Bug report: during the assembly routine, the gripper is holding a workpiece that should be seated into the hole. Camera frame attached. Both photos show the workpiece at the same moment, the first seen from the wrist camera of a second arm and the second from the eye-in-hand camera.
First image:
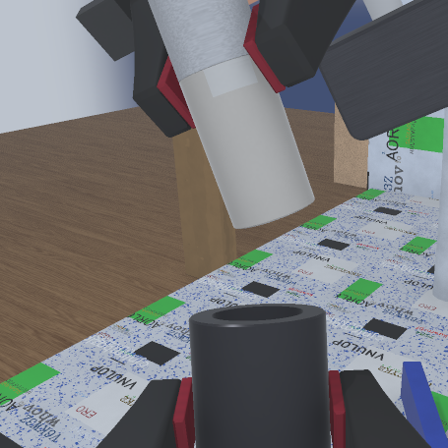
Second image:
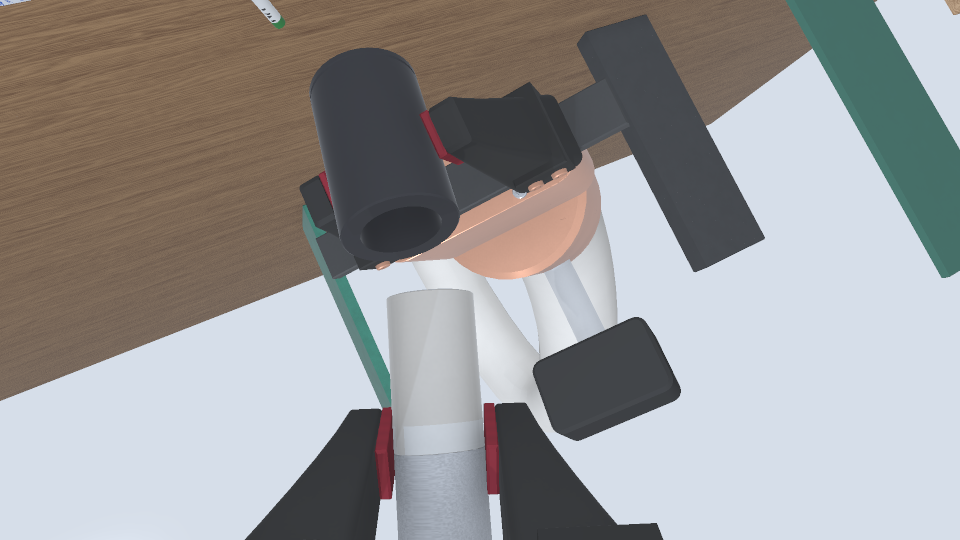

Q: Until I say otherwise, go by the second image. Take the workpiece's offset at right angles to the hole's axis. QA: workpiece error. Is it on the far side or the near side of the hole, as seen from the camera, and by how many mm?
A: Near side, 5.5 mm
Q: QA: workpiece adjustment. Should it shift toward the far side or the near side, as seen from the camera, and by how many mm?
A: Far side, 5.5 mm
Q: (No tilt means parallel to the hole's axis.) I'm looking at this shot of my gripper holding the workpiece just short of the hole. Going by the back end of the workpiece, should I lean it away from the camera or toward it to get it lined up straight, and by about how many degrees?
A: Toward the camera, 15.5°
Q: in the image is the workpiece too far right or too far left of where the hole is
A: too far right
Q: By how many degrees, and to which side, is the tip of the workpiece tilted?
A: 11.5° to the right
